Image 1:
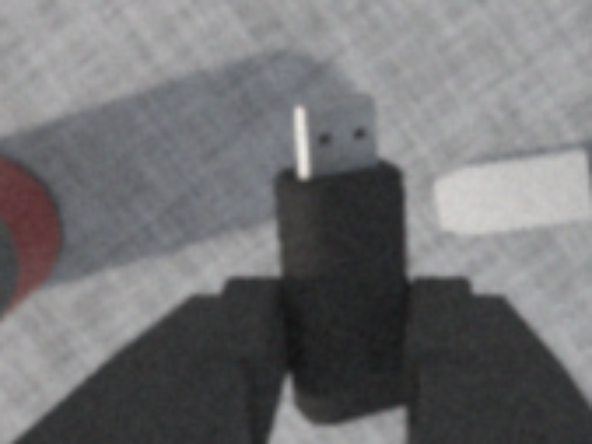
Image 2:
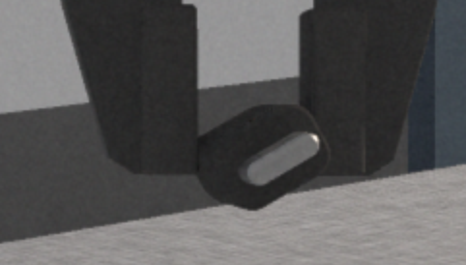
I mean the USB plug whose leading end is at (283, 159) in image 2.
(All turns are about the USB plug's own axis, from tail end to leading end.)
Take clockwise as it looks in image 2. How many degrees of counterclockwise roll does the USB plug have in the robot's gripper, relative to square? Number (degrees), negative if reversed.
+30
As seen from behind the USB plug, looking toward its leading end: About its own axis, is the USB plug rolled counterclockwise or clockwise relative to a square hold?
clockwise
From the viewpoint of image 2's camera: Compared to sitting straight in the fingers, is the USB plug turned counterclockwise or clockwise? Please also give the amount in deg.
counterclockwise, 30 deg
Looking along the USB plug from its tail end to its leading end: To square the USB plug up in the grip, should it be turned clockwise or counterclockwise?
counterclockwise
